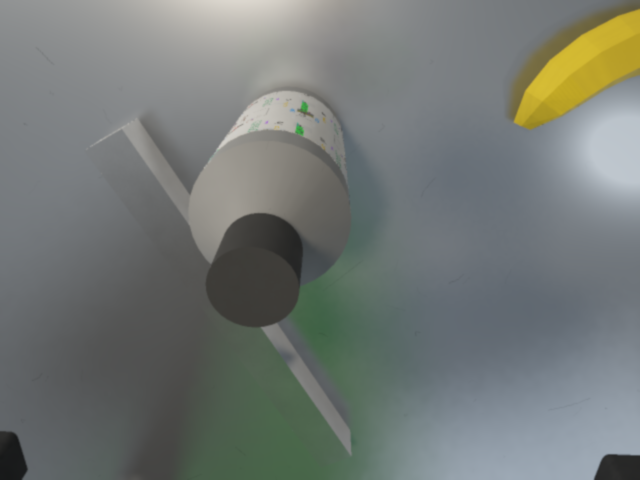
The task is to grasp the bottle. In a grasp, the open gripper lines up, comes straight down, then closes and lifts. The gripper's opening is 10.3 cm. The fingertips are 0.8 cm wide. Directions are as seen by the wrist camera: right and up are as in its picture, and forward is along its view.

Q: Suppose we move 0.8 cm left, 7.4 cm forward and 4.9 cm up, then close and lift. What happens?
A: A finger catches its edge, and pushes it aside.

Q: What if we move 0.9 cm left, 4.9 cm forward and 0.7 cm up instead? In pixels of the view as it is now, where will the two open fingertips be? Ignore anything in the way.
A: (95, 353) and (468, 368)

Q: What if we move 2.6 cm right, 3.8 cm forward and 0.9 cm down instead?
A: (214, 425) and (616, 440)
